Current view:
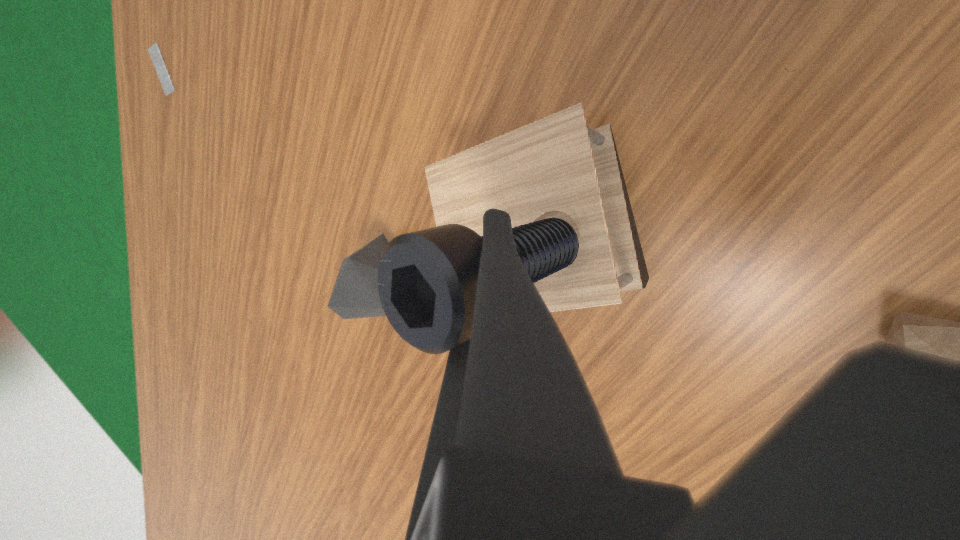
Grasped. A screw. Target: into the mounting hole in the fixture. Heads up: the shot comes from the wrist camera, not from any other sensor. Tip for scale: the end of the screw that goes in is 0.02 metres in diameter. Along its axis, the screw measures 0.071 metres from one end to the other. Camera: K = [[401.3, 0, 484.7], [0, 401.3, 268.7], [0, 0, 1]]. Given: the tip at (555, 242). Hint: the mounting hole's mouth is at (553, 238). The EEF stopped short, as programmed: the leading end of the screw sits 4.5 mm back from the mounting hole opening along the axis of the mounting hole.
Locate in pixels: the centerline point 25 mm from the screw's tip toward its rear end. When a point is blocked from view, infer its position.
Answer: (518, 257)

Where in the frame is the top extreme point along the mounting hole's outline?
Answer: (550, 210)

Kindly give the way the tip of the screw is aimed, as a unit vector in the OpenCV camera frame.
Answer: [0.63, -0.24, 0.74]

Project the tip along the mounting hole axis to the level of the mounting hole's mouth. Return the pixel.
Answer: (560, 242)

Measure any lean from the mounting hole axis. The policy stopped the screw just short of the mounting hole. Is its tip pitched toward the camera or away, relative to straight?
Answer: Its tip is pitched toward the camera.

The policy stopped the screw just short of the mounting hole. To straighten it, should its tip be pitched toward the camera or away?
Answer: Its tip should be pitched away from the camera.

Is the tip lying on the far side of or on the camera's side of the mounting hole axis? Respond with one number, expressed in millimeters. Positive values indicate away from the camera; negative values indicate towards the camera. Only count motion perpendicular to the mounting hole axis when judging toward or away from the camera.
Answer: -2.7

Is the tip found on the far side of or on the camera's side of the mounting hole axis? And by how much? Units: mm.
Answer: 2.7 mm to the camera's side

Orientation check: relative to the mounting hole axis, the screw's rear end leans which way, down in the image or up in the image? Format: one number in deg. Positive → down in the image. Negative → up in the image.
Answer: 8
